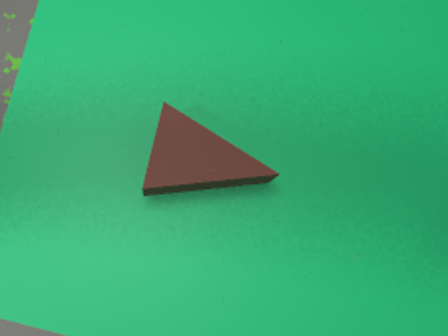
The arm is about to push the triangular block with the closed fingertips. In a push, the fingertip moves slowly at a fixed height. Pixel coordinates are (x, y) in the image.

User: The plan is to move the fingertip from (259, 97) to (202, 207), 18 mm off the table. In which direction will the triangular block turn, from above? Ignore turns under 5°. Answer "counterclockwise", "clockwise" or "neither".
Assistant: clockwise
